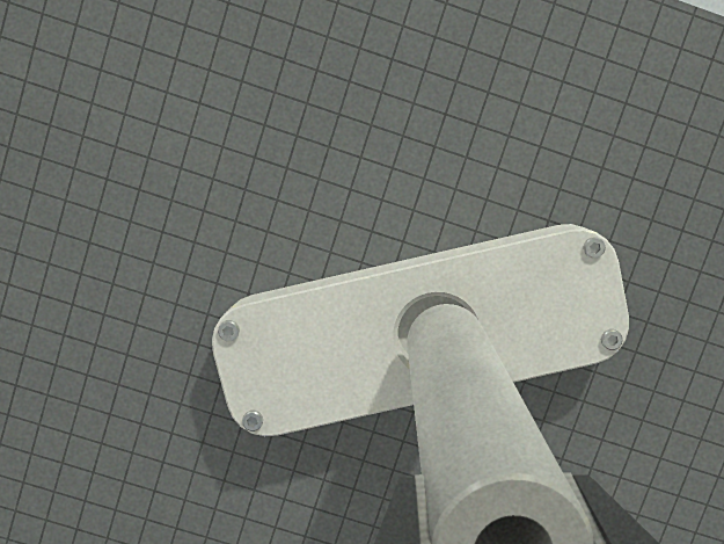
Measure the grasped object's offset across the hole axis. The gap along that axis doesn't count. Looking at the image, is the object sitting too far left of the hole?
No

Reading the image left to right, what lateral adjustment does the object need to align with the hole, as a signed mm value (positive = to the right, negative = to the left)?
-1.7 mm

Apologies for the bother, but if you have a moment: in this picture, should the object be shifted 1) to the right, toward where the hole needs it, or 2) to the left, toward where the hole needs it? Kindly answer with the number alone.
2
